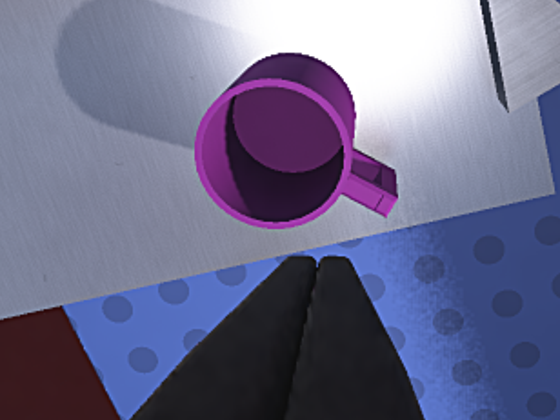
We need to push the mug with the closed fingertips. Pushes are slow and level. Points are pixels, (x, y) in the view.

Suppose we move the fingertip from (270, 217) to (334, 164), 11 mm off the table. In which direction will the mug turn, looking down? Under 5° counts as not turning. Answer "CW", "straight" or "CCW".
CCW
